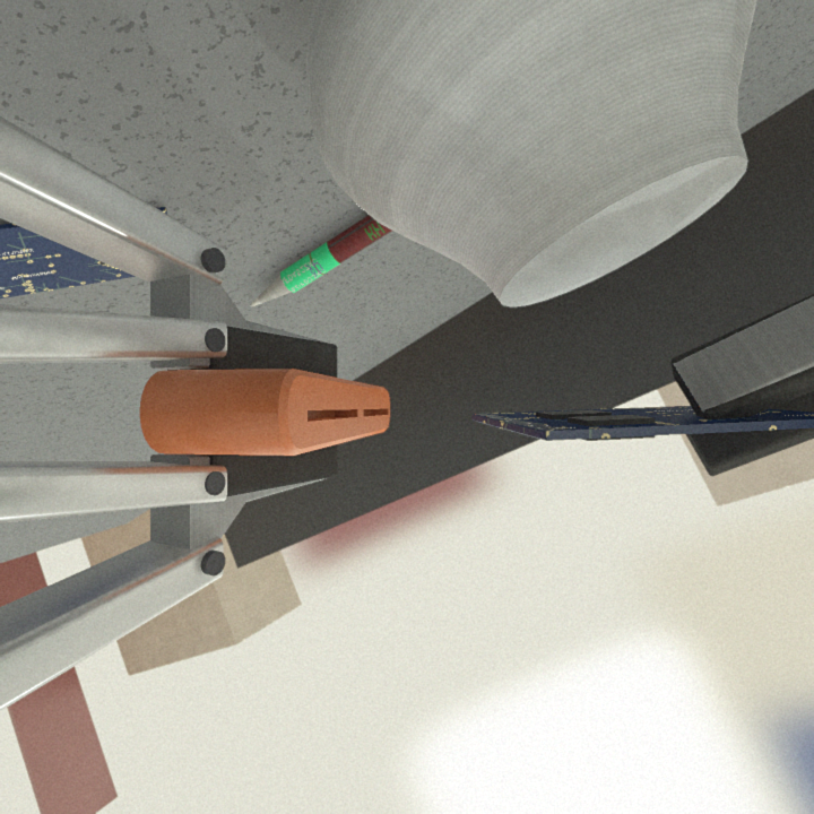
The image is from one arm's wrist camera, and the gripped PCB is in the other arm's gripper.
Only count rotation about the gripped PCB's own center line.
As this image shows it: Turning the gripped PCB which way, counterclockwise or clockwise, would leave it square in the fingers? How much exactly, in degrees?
Counterclockwise, 32°
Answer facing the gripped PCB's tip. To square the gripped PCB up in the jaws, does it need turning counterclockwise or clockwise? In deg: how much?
Counterclockwise, 32°
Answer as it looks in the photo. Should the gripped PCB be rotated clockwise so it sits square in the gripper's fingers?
No
